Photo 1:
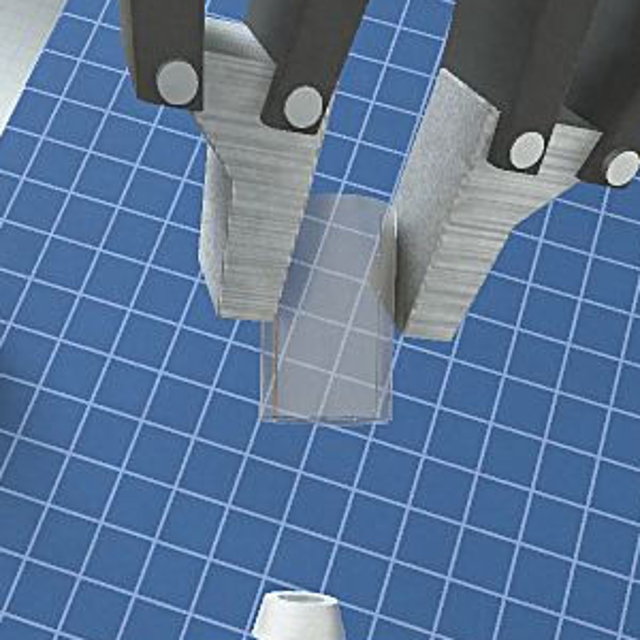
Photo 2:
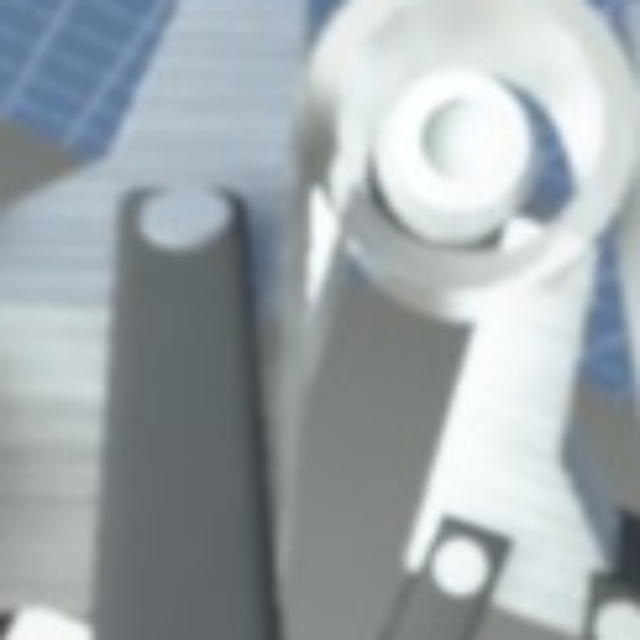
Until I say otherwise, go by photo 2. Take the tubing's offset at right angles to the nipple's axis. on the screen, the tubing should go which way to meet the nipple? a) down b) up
b
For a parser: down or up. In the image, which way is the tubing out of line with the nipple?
down
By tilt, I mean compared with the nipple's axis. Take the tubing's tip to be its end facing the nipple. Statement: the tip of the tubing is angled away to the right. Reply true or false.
true
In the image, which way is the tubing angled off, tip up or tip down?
Tip down
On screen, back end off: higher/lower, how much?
Higher, 2°
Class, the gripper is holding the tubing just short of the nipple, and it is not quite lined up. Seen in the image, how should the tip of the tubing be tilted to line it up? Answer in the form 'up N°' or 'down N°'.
up 2°
